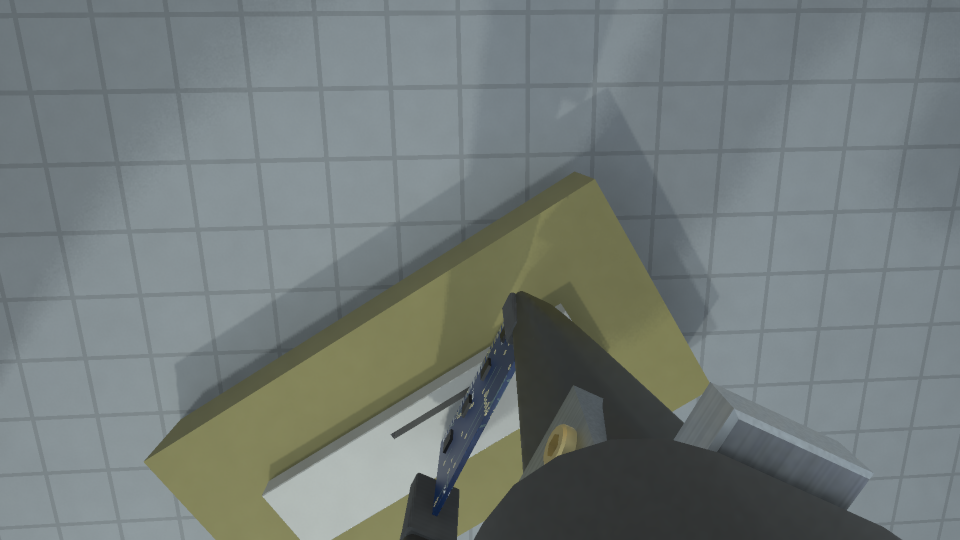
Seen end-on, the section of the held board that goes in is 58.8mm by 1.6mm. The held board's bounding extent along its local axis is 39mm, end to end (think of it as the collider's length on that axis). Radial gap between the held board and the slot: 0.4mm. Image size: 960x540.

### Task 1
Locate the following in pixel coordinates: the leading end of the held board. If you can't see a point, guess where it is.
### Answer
(479, 372)
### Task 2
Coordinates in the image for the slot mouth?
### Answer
(464, 393)
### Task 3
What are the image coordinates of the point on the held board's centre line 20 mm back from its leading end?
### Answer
(479, 400)
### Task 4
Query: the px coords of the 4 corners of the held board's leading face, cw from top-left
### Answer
(514, 299), (519, 301), (446, 441), (442, 439)
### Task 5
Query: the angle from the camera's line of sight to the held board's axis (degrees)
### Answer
25
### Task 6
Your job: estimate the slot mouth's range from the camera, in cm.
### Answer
20.1 cm
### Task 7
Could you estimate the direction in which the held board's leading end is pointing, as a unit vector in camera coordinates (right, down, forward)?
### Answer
[0.00, -0.25, 0.97]
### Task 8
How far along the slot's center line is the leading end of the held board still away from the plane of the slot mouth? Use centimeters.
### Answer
0.16 cm
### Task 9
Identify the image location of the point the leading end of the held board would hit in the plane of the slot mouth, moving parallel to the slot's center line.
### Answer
(479, 370)
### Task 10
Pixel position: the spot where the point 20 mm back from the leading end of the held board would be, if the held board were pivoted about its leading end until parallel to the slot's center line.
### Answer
(483, 400)
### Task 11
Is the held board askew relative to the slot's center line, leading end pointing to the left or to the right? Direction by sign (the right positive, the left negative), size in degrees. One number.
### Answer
+4
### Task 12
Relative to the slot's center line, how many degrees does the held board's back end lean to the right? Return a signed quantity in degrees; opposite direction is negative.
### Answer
-4
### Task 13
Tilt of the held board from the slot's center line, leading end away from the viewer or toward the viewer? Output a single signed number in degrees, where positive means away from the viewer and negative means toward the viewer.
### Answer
+1
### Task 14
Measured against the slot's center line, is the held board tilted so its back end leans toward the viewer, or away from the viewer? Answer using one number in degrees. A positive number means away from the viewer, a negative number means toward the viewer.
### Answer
-1
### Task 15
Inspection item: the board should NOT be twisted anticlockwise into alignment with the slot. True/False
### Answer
True
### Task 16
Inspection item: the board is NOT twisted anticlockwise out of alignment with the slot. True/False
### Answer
False
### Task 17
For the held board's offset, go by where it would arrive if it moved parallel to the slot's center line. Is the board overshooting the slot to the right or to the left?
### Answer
right
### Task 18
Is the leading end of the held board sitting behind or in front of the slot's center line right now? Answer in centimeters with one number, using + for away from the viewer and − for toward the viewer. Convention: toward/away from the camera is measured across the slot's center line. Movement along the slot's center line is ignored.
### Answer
-0.77
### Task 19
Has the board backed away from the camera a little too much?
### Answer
No
